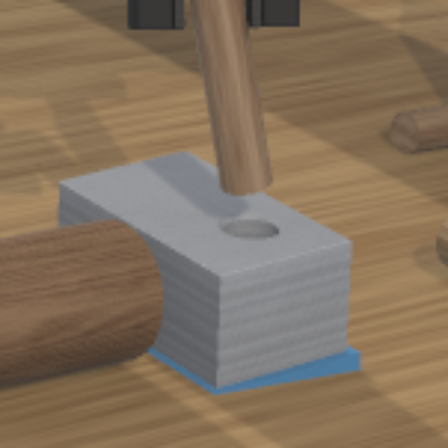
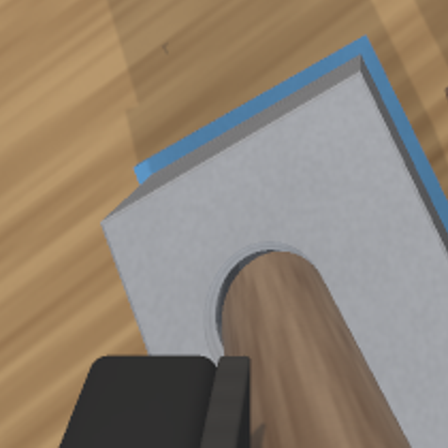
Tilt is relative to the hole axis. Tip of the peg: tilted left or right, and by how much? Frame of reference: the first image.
Right by 10.1°
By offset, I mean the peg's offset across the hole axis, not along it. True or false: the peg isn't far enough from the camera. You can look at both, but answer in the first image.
True
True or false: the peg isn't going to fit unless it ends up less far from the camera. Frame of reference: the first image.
False
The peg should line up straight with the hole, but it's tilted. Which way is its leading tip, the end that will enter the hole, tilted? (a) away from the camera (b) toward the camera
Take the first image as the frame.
a
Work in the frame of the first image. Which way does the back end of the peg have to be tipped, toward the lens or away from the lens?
Away from the lens
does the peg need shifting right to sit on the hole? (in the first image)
yes
